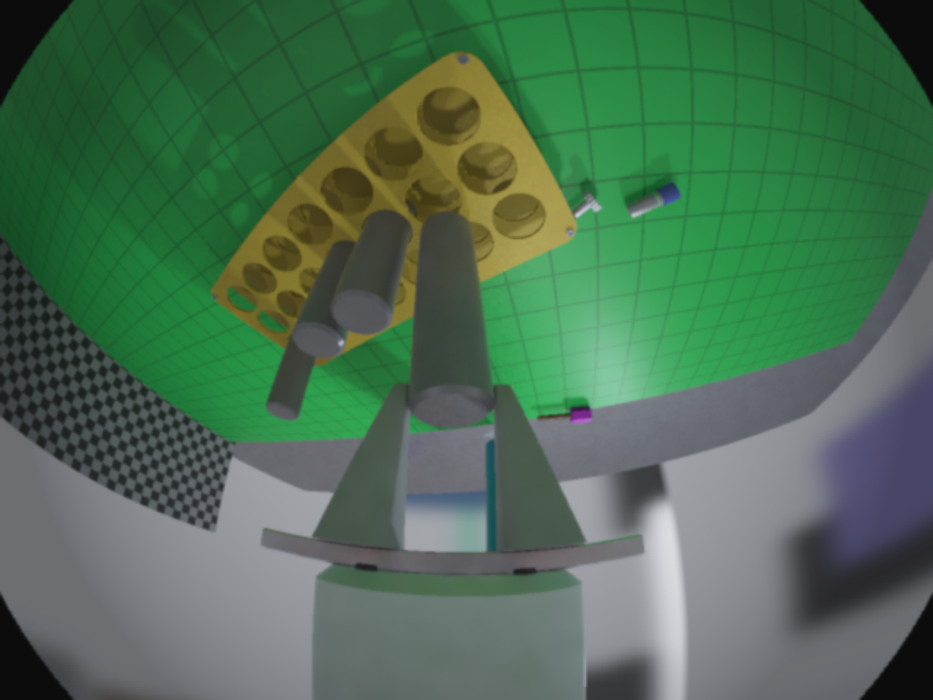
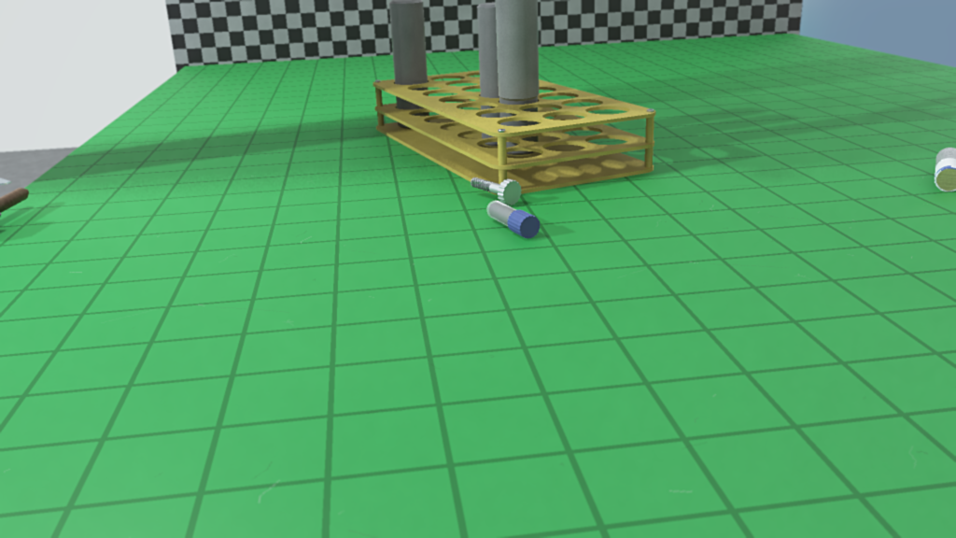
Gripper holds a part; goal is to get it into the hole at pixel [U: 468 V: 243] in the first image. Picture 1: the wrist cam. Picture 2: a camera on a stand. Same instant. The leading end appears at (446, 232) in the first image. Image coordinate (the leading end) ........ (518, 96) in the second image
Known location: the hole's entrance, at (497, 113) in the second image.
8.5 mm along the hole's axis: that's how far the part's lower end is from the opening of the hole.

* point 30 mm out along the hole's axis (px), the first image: (468, 278)
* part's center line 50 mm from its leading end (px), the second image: (516, 17)
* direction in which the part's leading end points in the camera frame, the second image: [0.04, 0.91, 0.41]
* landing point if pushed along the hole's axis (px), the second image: (519, 110)
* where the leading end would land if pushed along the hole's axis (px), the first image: (447, 223)
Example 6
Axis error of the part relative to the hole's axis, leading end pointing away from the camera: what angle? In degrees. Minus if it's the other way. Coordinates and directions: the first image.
0
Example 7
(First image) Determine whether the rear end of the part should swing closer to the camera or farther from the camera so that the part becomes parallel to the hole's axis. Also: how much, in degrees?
0°
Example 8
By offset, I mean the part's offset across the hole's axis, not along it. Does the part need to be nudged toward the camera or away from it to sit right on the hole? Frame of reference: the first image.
Away from it
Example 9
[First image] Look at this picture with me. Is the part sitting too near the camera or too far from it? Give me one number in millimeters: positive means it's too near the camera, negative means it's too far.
+12 mm
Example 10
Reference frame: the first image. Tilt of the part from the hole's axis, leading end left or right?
left
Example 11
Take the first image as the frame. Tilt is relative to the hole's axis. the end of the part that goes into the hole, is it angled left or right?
left
